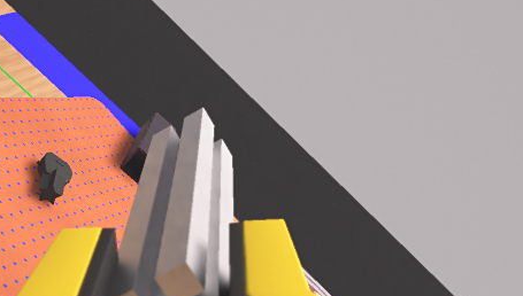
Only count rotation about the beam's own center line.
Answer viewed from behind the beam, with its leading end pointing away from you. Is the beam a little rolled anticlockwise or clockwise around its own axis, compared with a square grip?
Anticlockwise
